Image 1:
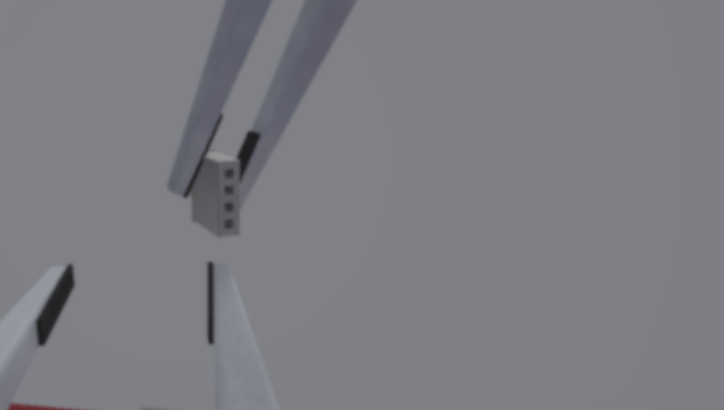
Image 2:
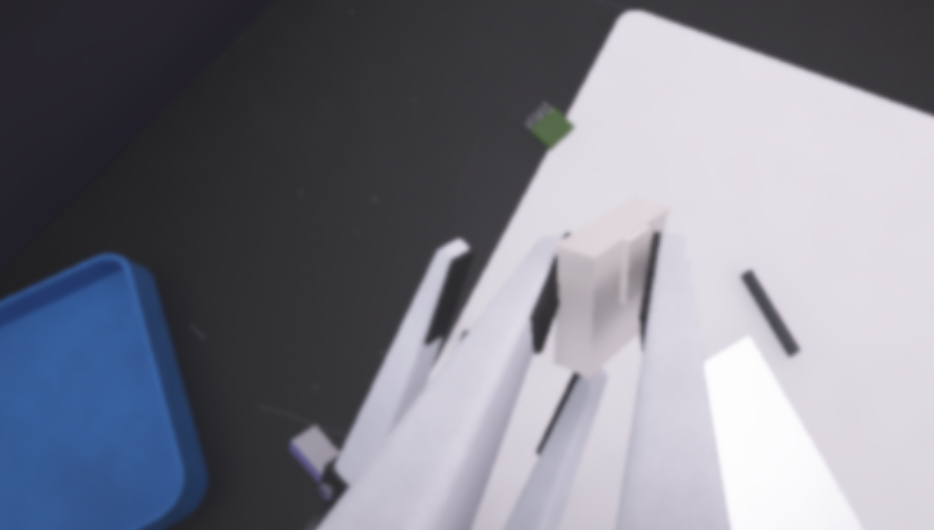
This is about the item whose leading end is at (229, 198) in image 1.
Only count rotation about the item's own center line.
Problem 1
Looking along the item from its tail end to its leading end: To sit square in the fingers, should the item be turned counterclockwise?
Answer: yes
